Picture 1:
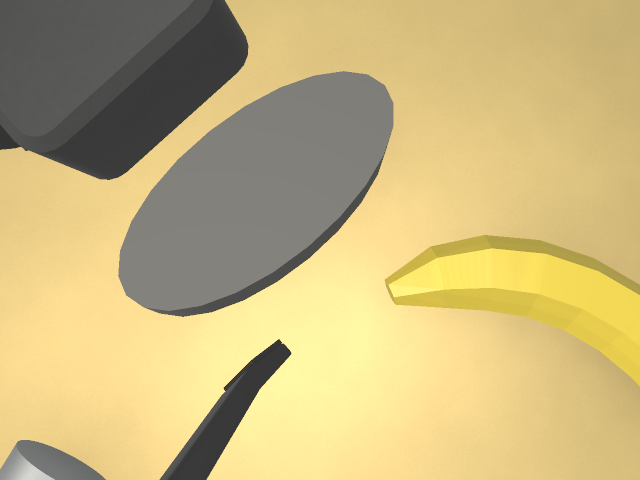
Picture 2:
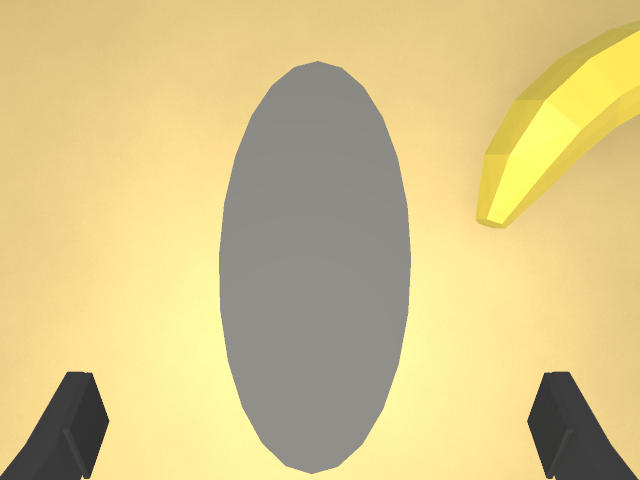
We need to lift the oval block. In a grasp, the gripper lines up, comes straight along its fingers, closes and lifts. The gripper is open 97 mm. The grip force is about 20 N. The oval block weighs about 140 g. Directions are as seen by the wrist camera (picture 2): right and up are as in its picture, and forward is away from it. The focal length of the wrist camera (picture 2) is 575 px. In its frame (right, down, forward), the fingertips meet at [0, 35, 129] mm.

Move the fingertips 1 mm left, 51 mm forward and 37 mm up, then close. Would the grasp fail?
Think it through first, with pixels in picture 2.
Open fingertips: [161, 232] and [471, 232]
Their height above the table: 21 mm
Way in: clear.
The fingers overlap it by 21 mm from their tips.
Width at the pads: 56 mm
Once gripped, the pads press on it head-on.
Weight: about 140 g
Center of mass: [315, 262]
The pads can hold that.
Answer: No.

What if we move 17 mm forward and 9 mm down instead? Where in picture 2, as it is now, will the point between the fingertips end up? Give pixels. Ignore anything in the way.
[320, 416]

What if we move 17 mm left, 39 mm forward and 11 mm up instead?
[258, 323]

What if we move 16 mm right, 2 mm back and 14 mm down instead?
[392, 464]
